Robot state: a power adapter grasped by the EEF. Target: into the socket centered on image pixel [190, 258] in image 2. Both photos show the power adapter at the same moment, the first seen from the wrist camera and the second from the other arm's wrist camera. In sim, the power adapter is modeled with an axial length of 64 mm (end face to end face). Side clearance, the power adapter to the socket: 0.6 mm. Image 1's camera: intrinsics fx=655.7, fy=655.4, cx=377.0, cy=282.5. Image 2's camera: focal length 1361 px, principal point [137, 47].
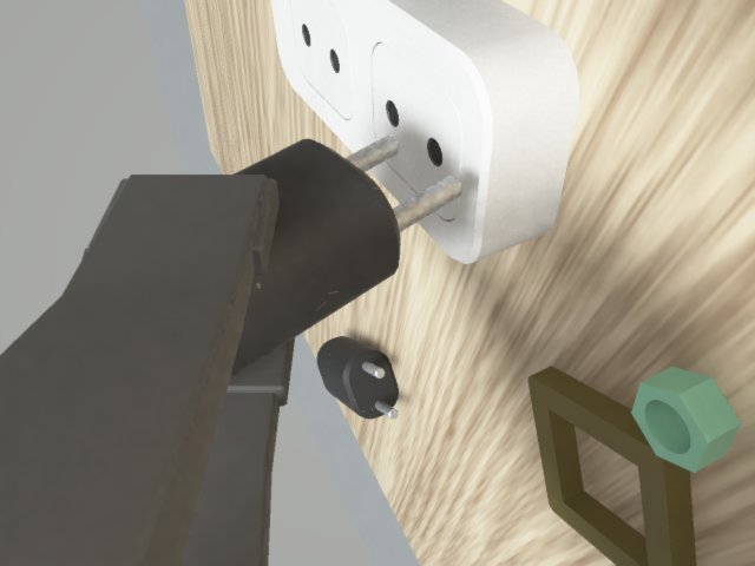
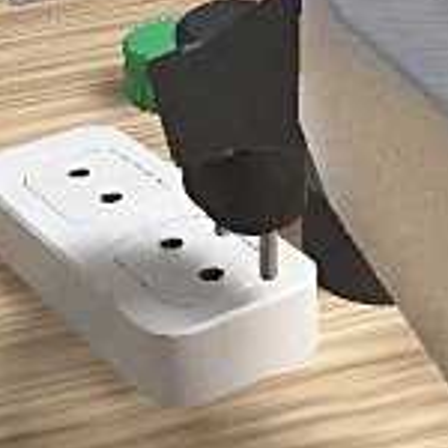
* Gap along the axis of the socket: 7.9 mm
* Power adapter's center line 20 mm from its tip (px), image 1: [342, 209]
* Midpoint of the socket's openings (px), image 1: [412, 132]
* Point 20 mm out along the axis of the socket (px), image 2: [185, 188]
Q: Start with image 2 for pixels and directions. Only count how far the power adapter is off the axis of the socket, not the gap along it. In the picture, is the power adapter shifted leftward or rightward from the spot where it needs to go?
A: It's shifted rightward.
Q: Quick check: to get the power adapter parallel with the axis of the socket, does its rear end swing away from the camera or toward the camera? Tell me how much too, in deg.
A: Away, 11 degrees
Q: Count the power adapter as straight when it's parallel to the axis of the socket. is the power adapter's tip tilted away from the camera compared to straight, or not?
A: yes
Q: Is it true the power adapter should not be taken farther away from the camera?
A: No
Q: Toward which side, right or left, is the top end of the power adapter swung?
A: right
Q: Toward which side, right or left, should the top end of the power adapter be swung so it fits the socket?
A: left
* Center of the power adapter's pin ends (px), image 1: [423, 163]
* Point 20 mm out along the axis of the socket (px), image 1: [331, 157]
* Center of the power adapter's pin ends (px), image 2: [245, 254]
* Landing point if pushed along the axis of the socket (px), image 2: [246, 282]
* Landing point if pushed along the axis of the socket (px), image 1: [457, 152]
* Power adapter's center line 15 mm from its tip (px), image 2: [244, 205]
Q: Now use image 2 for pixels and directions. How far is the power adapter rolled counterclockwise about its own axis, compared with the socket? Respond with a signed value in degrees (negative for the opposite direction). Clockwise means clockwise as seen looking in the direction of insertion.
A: 0
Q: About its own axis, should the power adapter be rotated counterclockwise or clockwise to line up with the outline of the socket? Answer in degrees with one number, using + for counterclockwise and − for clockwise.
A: 0
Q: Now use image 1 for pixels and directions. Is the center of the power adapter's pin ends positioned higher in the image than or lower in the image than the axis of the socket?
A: Lower
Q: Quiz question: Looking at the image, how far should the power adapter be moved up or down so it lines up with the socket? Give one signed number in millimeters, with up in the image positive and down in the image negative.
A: +6.9 mm
